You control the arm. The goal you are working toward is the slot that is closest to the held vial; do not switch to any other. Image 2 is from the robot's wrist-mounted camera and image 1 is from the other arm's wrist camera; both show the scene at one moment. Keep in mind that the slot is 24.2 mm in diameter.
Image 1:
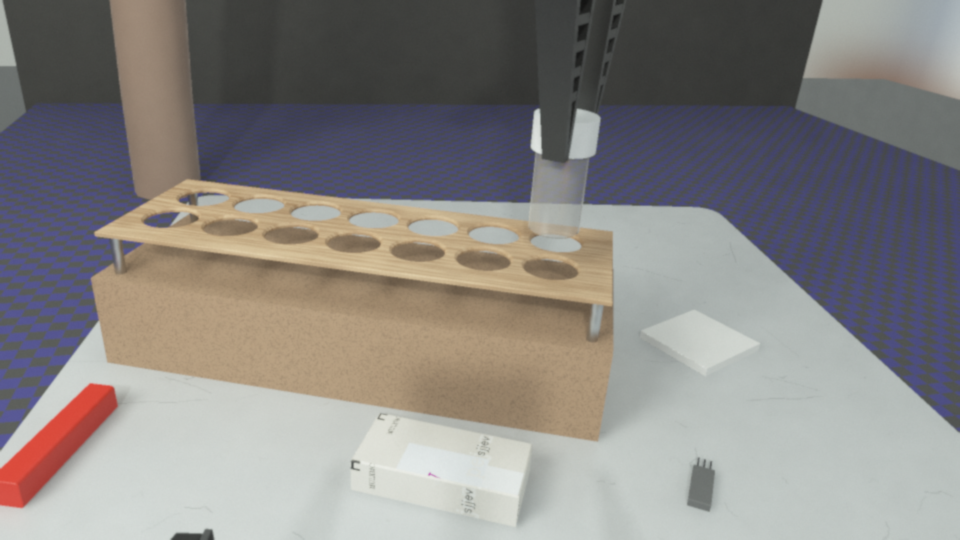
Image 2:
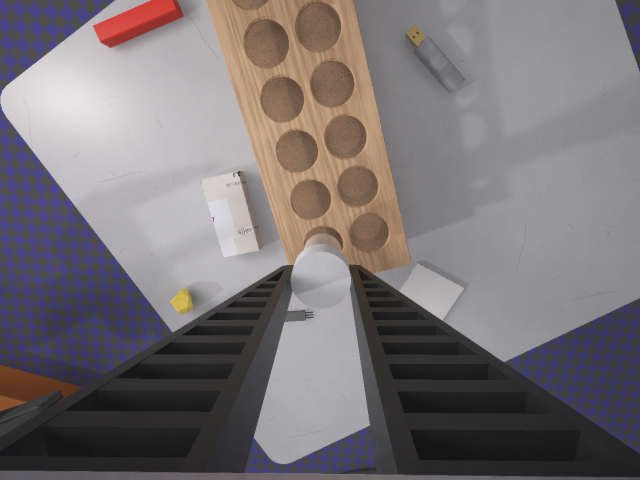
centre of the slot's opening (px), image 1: (551, 266)
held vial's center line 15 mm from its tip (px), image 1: (557, 196)
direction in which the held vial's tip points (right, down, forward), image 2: [0.02, -0.23, 0.97]
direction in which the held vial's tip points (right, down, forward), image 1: [-0.06, 0.90, 0.43]
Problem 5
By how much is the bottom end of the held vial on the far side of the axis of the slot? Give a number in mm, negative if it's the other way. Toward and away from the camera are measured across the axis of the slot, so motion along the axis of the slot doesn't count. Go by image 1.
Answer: 0
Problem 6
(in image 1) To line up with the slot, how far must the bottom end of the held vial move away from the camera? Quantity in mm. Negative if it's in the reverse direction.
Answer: 0
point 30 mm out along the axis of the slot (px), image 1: (559, 201)
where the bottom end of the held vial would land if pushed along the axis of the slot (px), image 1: (549, 266)
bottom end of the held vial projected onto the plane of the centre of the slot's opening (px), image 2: (323, 244)
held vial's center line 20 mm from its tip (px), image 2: (322, 261)
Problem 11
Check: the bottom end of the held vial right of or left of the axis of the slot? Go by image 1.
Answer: left
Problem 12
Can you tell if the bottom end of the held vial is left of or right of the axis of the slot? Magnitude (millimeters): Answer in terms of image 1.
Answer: 1 mm left
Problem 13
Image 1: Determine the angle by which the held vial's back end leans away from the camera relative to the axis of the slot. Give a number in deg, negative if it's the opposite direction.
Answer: 0
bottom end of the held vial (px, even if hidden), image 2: (322, 251)
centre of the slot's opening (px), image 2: (324, 245)
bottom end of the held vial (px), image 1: (553, 229)
